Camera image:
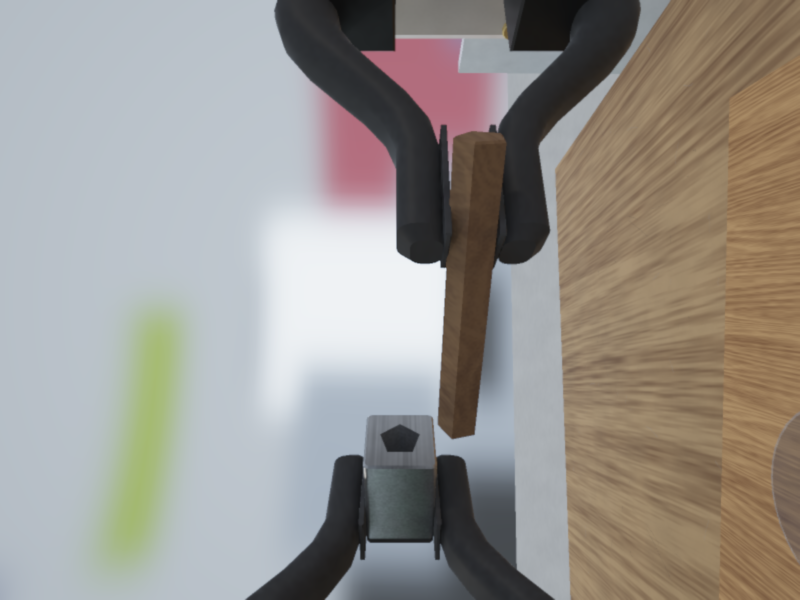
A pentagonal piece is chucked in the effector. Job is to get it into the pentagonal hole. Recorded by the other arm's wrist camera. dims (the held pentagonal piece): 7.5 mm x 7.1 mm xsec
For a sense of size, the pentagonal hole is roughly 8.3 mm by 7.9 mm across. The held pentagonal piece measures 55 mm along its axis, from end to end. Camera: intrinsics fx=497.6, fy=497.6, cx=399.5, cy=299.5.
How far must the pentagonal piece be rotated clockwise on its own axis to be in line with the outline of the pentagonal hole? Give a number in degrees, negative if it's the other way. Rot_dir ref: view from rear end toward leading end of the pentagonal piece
14.5

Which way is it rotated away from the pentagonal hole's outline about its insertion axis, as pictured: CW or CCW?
CCW

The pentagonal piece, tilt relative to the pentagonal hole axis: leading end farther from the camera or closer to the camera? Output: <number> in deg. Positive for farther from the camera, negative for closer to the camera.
0.8

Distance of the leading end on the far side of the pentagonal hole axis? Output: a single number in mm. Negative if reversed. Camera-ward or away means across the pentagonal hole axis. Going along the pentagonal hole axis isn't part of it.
-2.2

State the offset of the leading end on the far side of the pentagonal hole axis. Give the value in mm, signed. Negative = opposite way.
-2.2

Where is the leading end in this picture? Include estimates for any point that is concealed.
(457, 426)

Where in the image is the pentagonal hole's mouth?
(399, 438)

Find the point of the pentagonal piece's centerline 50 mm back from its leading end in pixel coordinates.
(478, 171)

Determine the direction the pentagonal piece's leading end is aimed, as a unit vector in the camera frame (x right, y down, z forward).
[0.00, 0.86, 0.51]

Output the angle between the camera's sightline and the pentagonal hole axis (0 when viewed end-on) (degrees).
44.7 deg

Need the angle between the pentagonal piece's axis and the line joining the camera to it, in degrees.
45.6 deg

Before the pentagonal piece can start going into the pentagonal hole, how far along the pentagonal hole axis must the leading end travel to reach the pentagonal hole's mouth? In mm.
6.3 mm

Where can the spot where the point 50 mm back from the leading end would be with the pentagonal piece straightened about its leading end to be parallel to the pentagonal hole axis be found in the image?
(477, 169)

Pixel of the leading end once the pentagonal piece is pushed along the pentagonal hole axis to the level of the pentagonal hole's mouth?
(455, 450)

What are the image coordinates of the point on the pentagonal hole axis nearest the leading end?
(399, 416)
